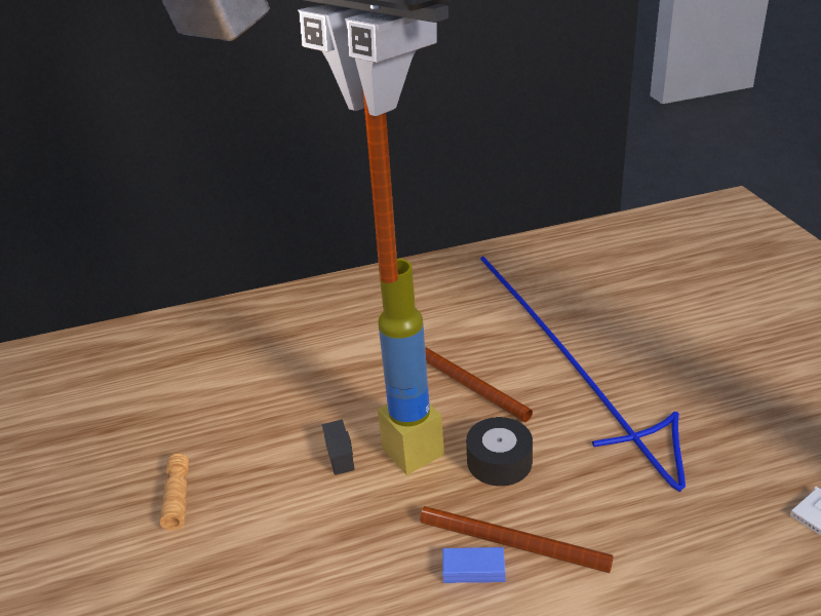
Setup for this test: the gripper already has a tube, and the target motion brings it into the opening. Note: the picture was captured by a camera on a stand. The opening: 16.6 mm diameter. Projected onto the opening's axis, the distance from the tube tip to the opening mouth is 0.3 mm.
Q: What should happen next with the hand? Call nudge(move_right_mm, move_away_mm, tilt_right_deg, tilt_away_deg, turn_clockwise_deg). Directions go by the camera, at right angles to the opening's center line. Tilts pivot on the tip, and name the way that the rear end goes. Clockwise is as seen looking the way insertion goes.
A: nudge(4.2, 11.3, -1, -1, 0)
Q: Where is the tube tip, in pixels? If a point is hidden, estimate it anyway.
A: [389, 278]
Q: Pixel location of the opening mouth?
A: [395, 267]
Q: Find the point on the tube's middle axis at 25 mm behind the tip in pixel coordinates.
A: [386, 240]
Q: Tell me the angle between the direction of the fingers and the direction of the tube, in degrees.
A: 3
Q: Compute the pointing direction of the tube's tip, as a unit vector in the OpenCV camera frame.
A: [0.05, 0.83, 0.56]
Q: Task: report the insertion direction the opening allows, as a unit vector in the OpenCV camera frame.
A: [0.07, 0.82, 0.57]
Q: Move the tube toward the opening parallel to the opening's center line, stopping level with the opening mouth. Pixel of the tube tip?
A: [389, 278]
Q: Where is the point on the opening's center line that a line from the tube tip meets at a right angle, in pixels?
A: [395, 267]
